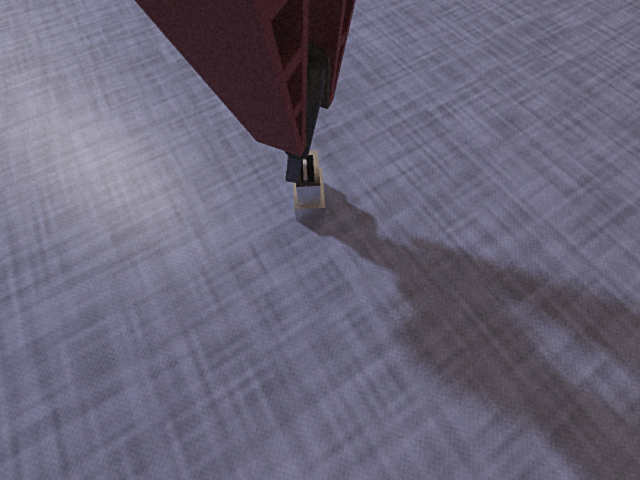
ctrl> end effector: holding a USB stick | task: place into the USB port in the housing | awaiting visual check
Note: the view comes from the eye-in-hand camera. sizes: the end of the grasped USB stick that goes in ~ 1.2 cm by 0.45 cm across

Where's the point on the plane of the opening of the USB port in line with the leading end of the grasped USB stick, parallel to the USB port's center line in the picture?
(292, 172)
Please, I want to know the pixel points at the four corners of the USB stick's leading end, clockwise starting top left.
(287, 157), (299, 159), (297, 183), (285, 181)
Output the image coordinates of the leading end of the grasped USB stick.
(292, 170)
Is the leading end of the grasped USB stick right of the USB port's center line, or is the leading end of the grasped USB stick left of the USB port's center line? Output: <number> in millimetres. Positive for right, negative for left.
-6
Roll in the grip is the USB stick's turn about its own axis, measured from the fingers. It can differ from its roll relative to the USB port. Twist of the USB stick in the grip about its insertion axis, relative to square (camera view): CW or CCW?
CCW
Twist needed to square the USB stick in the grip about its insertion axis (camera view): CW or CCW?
CW
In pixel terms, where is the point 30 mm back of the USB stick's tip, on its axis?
(306, 90)
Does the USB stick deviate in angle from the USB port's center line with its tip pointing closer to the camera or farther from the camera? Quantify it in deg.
Closer, 4°
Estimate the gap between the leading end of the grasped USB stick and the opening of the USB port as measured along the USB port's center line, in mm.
1 mm
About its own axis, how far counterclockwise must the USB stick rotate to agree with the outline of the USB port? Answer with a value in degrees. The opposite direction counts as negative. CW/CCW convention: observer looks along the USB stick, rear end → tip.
5
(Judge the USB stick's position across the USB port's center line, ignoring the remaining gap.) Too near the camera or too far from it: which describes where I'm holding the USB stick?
Too near the camera.
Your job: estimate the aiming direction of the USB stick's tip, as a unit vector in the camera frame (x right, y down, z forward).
[-0.21, 0.44, 0.87]
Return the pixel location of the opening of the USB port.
(307, 168)
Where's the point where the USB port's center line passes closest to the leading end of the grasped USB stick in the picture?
(307, 166)
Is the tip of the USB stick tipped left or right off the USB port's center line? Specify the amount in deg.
Left, 13°
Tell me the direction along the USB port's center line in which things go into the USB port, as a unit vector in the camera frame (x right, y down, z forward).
[0.01, 0.36, 0.93]
